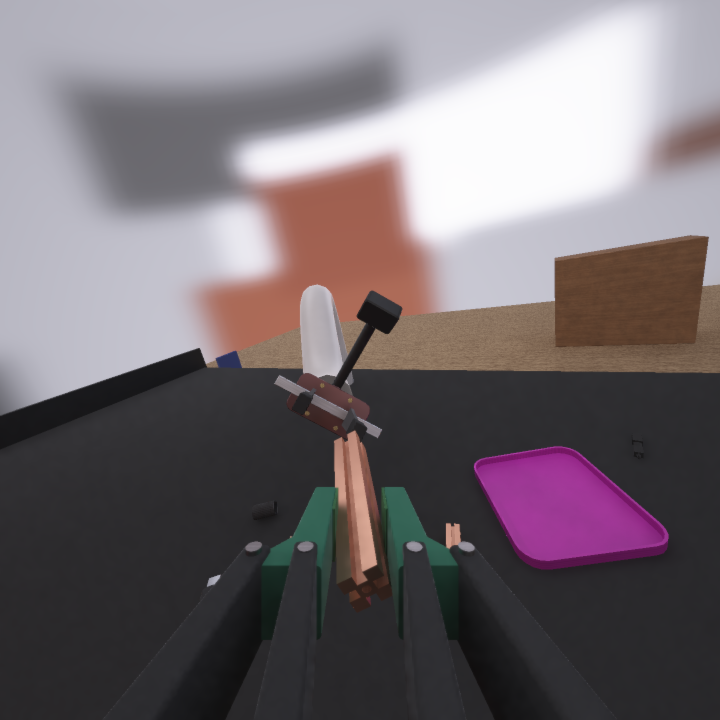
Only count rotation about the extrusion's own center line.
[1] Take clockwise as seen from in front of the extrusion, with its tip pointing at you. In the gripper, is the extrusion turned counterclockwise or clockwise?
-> clockwise
